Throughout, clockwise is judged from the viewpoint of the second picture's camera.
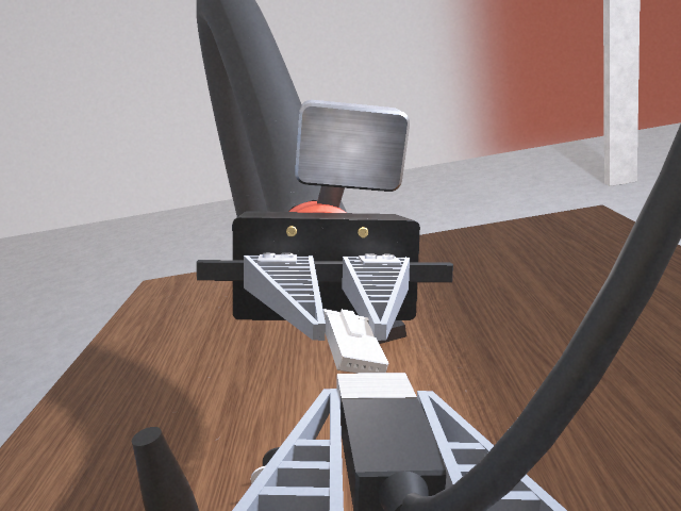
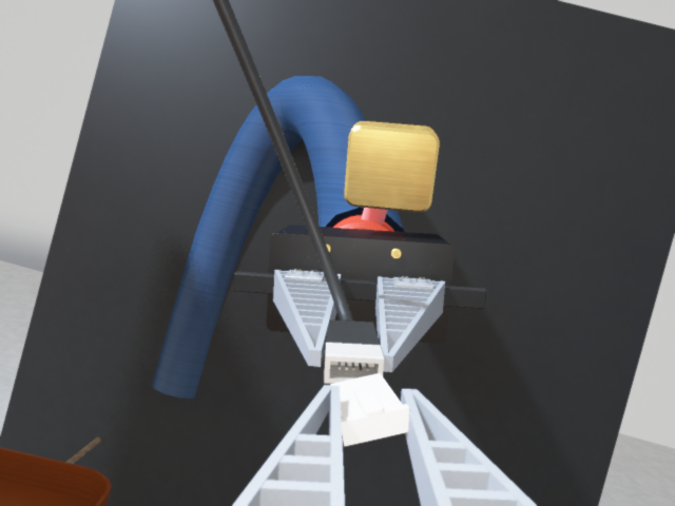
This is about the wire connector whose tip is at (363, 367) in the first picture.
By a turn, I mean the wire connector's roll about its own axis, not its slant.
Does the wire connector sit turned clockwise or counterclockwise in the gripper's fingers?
Counterclockwise
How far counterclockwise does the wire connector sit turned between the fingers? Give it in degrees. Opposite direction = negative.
13.8
